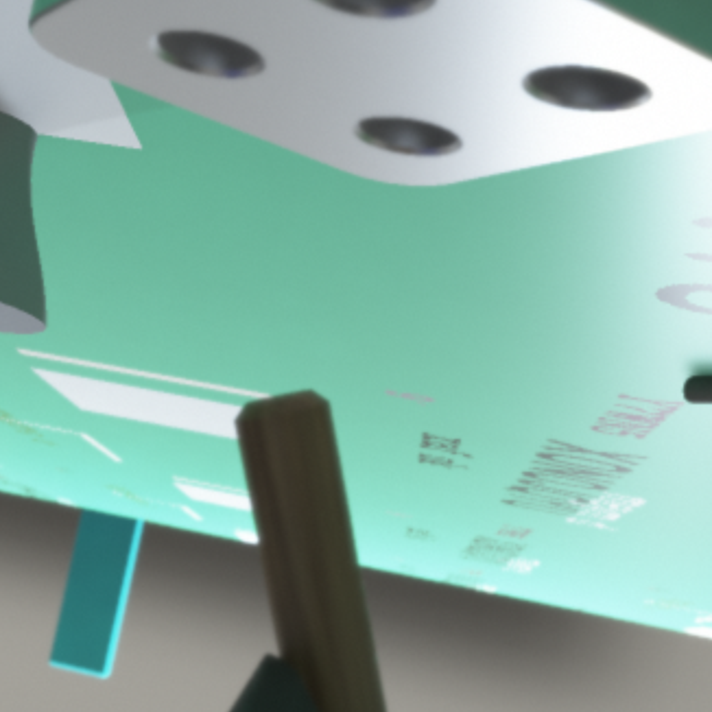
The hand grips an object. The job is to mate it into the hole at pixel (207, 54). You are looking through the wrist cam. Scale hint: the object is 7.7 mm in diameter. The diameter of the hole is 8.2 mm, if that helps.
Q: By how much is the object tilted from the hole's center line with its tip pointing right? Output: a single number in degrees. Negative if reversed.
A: -23.4
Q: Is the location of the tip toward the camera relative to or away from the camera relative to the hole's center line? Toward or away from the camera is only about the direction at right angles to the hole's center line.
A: away
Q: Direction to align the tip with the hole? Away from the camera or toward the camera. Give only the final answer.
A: toward
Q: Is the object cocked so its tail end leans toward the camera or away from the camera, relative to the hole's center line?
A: away
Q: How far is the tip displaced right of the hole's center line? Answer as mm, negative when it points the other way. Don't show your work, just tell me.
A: +11.1
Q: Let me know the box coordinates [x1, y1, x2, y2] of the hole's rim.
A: [155, 32, 259, 75]
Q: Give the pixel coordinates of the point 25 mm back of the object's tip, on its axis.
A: (336, 699)
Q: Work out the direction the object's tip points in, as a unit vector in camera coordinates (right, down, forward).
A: [-0.21, -0.97, -0.12]
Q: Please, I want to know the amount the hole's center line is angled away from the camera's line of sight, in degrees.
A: 70.2°
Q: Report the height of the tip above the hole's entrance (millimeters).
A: 24.1 mm
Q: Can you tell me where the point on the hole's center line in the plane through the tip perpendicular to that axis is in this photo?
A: (140, 360)
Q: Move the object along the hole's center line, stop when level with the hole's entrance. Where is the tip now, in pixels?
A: (344, 97)
